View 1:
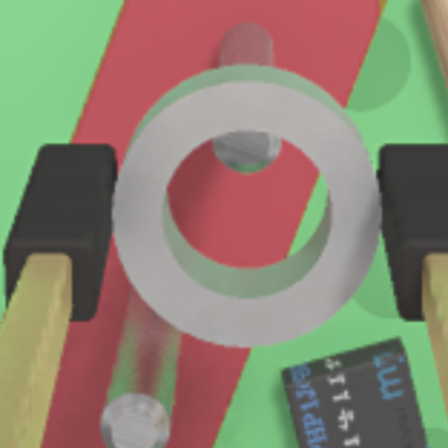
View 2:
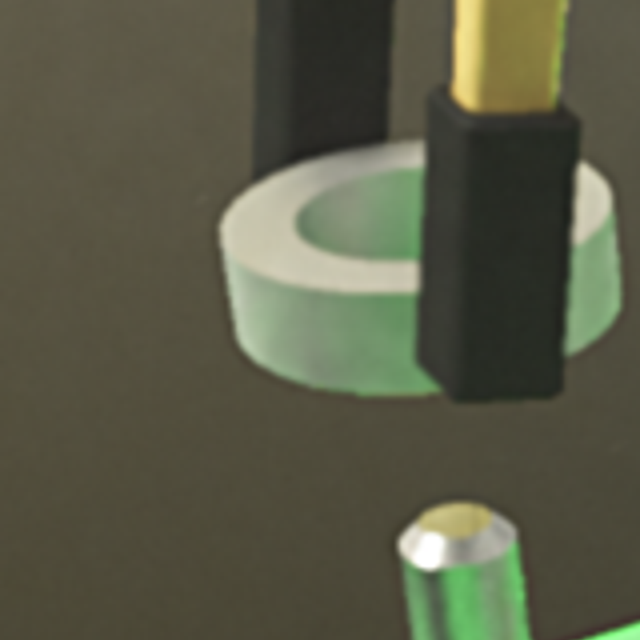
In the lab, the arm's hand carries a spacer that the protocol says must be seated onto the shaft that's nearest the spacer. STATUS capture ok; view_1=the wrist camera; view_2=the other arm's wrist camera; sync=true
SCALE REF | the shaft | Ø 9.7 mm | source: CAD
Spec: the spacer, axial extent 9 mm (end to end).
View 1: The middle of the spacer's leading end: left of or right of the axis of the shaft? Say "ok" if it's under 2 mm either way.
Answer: ok
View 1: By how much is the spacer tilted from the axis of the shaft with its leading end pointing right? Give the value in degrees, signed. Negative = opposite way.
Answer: 0
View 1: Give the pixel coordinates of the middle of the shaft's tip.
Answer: (247, 142)
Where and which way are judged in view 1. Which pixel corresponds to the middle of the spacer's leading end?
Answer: (247, 189)
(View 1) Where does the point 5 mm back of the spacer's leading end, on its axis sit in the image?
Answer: (247, 203)
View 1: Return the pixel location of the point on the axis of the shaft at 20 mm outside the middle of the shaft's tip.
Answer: (247, 191)
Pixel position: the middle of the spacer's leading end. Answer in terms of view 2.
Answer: (430, 313)
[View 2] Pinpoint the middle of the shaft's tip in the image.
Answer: (455, 521)
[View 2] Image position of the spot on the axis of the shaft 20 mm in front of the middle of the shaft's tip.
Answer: (425, 299)
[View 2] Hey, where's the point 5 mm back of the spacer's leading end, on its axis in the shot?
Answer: (422, 255)
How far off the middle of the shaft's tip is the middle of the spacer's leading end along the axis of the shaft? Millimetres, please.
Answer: 18.7 mm
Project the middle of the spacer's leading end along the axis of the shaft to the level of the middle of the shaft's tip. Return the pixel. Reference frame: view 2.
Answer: (457, 520)
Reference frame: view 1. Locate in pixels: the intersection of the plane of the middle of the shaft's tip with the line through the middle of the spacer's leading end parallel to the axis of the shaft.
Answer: (247, 144)
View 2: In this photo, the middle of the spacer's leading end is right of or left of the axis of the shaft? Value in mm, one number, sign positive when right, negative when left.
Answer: 0.2
